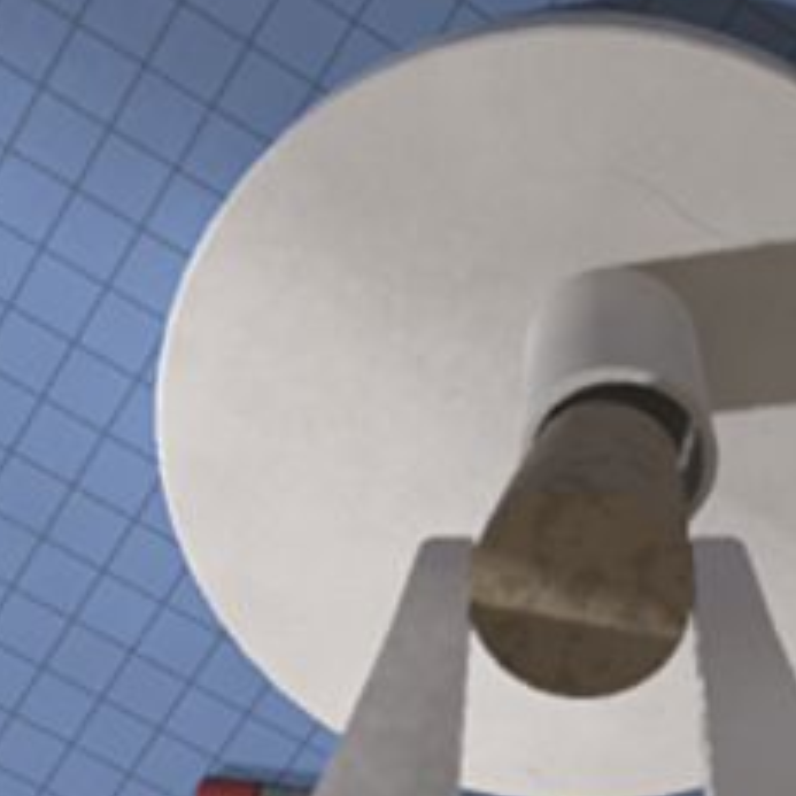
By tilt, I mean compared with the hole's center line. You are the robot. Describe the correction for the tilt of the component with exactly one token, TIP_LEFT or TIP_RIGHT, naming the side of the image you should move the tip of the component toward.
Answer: TIP_LEFT

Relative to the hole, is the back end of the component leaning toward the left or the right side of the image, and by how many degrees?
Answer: Toward the left side, 4 degrees

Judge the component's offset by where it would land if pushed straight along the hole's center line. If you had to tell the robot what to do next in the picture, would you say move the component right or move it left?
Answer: I'd say move it right.

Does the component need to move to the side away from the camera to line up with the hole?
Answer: No

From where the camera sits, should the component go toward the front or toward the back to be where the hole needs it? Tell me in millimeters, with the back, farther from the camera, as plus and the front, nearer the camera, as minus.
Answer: -0.7 mm

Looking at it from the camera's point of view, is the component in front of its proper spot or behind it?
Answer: behind

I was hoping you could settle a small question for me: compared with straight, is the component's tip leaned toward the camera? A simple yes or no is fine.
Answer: No

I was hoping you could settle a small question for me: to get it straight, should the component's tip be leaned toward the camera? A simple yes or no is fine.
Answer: Yes
